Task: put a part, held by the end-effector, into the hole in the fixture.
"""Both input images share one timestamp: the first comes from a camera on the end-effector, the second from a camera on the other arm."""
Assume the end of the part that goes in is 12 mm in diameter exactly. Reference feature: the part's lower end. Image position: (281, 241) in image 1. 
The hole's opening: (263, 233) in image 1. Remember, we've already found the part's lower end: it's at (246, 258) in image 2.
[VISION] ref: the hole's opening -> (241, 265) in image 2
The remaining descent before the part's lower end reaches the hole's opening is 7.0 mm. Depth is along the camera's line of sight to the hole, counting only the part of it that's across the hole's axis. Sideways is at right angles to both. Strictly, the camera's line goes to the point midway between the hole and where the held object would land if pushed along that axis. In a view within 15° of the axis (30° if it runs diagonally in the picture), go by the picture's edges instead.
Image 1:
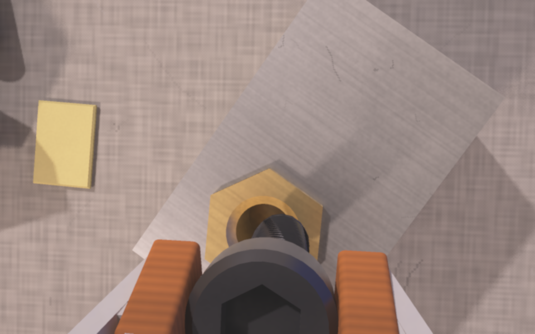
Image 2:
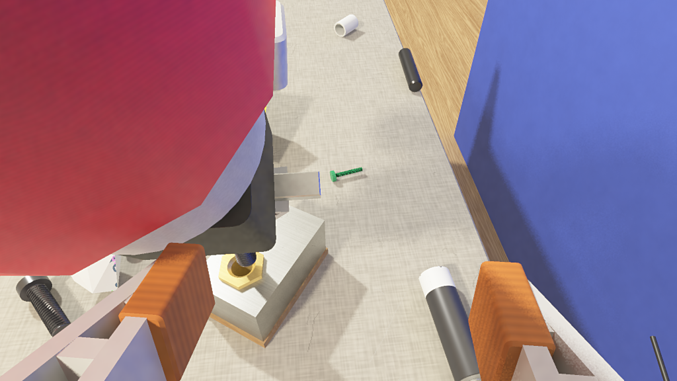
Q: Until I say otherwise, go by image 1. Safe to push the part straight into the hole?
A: No. Shift the part 4.5 mm left. Then push it straight in.
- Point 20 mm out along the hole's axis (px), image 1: (254, 250)
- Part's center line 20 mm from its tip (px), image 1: (275, 265)
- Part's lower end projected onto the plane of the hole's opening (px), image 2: (248, 265)
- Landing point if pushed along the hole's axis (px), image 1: (282, 235)
